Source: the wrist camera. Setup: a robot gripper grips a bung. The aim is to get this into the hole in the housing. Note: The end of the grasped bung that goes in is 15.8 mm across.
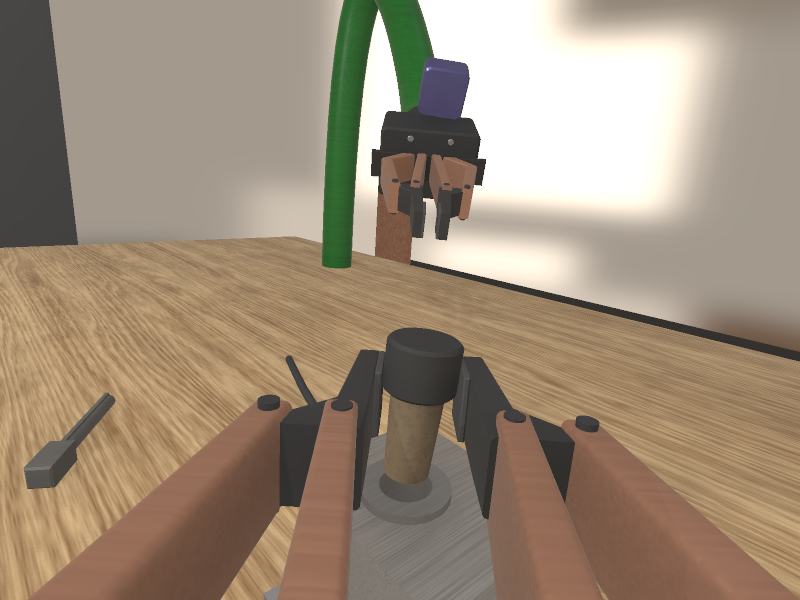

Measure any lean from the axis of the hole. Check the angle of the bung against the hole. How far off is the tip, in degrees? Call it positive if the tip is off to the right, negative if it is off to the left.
-4°
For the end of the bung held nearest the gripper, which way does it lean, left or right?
right
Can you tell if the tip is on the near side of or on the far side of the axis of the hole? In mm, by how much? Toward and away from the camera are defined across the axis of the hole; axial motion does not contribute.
0 mm
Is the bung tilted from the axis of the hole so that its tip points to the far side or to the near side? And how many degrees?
1 degree to the near side
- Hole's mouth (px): (405, 483)
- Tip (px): (406, 469)
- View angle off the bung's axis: 56 degrees
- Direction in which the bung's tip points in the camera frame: [-0.13, 0.96, 0.25]
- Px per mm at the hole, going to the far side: 2.1
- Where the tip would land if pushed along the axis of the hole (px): (405, 483)
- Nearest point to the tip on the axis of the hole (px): (406, 469)
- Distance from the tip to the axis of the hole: 0 mm
